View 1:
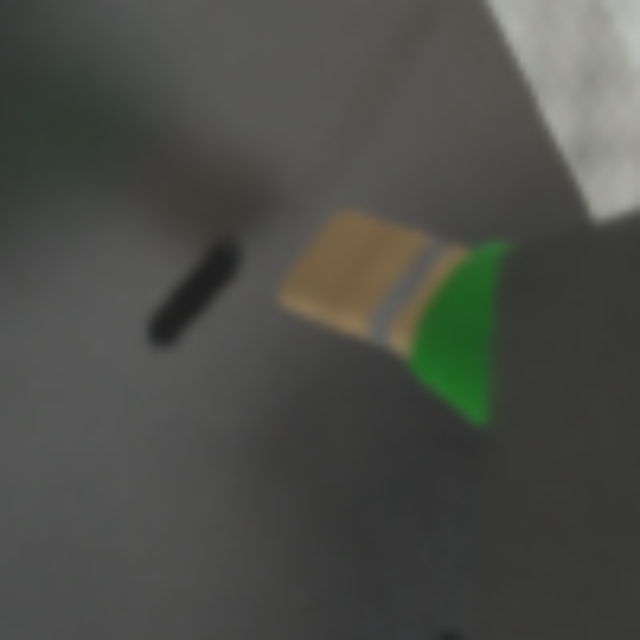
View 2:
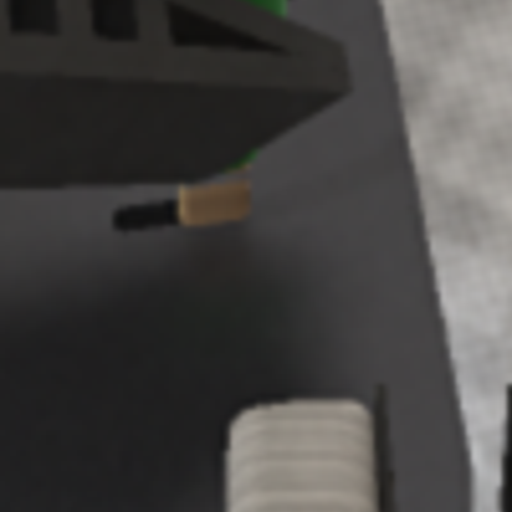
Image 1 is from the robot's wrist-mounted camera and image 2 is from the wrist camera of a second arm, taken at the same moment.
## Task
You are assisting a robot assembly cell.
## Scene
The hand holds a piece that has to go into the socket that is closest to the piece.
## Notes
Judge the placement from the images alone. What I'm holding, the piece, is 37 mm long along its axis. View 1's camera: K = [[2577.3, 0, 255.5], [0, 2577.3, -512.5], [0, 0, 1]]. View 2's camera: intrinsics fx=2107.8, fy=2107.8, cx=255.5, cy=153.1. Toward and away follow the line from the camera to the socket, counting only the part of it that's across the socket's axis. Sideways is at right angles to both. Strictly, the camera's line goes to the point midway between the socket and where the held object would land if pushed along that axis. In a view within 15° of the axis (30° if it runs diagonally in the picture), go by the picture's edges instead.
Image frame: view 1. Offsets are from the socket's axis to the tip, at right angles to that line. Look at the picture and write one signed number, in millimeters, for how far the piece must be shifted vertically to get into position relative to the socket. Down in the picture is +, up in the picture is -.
+3.0 mm
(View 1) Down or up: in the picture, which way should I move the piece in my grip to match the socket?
down
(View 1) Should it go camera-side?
Yes.
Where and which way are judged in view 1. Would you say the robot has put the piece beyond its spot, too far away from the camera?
Yes
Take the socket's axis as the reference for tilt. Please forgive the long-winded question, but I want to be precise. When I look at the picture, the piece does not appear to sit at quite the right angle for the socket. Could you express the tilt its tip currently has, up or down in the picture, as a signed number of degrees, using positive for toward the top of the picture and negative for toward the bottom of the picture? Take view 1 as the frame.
-3°
